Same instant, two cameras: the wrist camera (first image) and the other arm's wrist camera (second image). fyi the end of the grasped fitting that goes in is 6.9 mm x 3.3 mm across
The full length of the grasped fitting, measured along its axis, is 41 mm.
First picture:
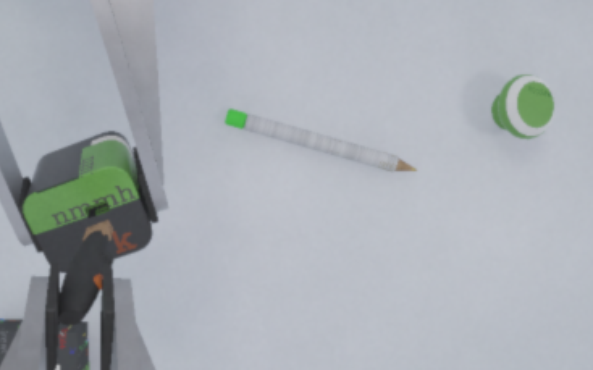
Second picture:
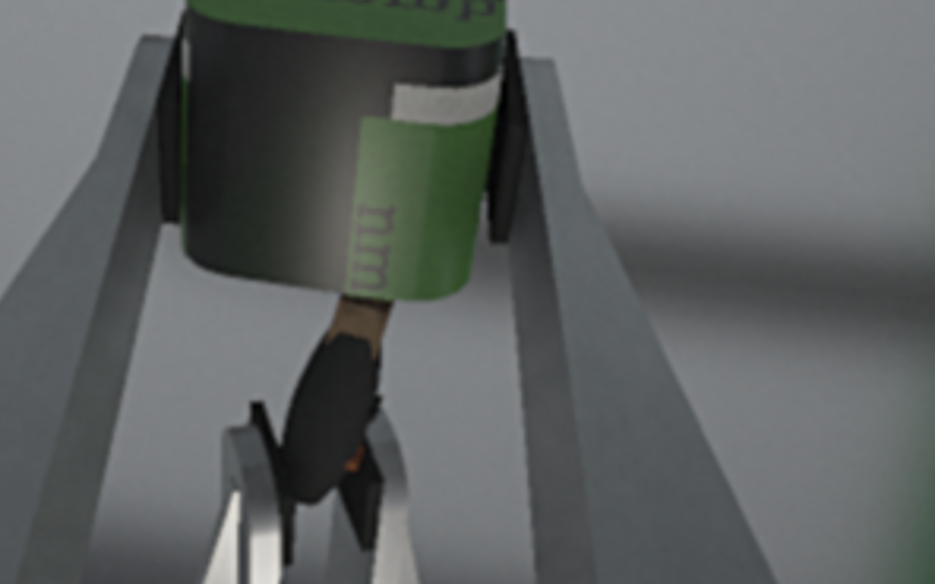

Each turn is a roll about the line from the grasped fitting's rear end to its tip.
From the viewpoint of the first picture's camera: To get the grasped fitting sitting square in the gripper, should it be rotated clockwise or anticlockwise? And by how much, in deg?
Clockwise, 30°

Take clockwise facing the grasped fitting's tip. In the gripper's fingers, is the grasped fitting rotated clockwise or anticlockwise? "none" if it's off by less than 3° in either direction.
Clockwise

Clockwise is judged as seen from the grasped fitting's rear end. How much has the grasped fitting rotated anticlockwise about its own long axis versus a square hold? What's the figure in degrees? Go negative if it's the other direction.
30

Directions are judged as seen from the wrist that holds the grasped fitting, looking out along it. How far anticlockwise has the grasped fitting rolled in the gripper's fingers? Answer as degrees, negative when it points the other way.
30
